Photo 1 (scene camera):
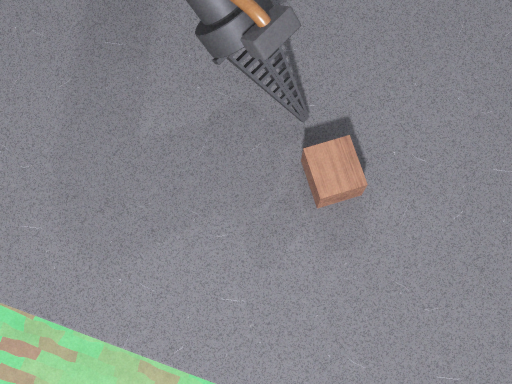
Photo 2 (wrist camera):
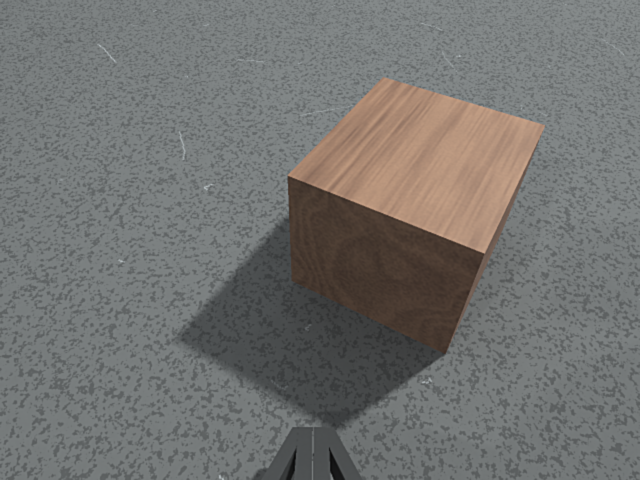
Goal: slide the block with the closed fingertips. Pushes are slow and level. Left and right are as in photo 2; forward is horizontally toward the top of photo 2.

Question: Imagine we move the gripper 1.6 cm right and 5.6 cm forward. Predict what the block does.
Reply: It slides, and turns clockwise by about 10° (seen from above).
